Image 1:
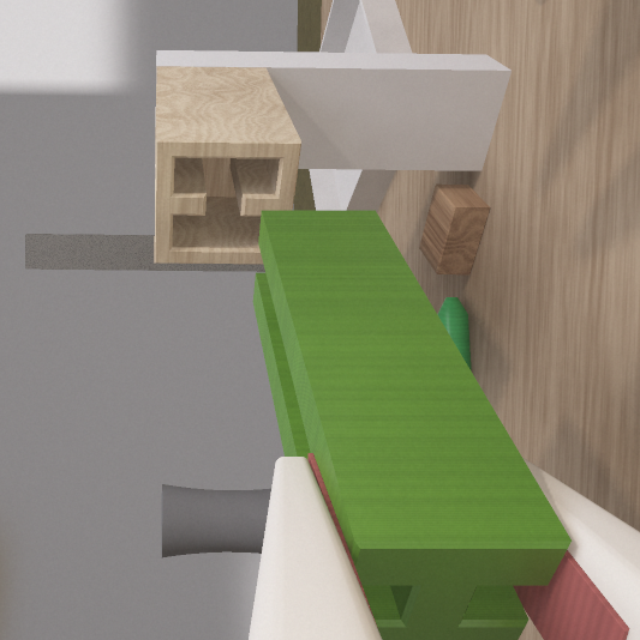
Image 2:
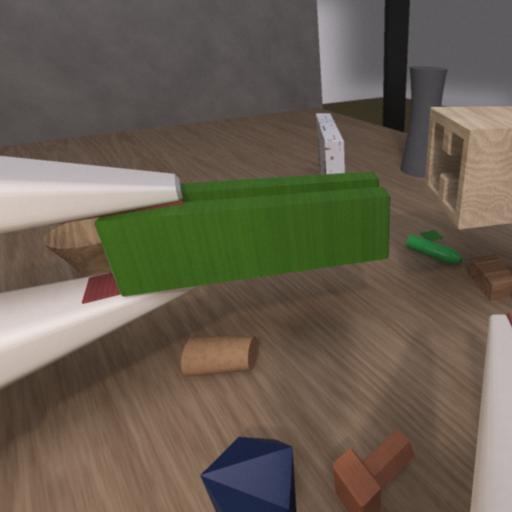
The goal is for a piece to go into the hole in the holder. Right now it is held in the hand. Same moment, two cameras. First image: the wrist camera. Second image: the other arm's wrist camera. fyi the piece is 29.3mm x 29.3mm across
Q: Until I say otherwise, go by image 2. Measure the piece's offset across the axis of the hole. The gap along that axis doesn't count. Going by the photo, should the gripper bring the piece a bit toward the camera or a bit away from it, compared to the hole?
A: A bit toward the camera, 9 mm.
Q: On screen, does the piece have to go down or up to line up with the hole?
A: Up
